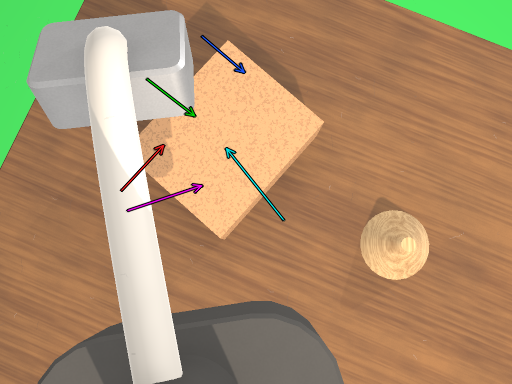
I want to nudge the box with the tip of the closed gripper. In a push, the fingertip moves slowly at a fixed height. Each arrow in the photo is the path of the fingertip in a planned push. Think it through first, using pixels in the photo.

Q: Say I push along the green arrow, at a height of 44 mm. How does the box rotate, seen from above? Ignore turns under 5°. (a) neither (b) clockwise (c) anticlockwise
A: Center of mass: (226, 143)
Path: (147, 79) to (194, 115)
The line of the push goes through the center of mass.
That leaves almost no lever to turn it.
Answer: a
